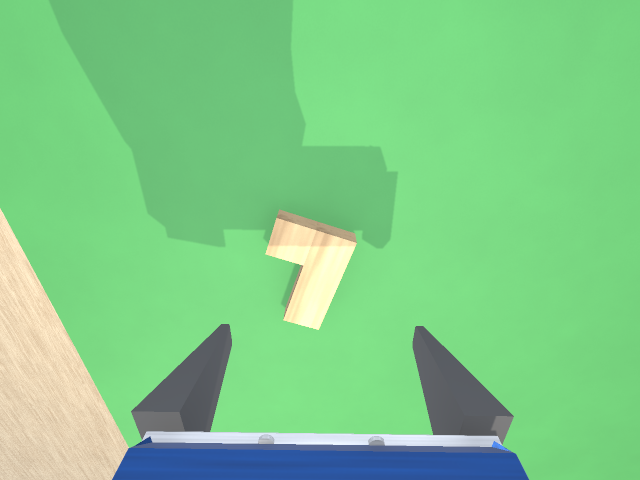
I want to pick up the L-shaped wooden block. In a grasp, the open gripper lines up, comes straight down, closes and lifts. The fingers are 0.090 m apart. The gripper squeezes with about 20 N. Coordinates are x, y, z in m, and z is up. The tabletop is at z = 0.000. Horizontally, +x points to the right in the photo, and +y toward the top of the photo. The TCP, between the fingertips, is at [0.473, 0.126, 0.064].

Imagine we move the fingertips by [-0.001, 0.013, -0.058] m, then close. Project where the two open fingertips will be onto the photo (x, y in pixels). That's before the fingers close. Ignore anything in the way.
[249, 253] and [391, 254]

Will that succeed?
Yes

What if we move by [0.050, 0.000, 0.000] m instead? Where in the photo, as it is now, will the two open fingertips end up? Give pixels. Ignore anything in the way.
[331, 334] and [515, 336]

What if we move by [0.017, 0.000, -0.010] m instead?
[268, 319] and [441, 321]

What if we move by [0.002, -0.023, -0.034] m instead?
[253, 323] and [399, 325]

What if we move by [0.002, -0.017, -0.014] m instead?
[243, 338] and [406, 340]
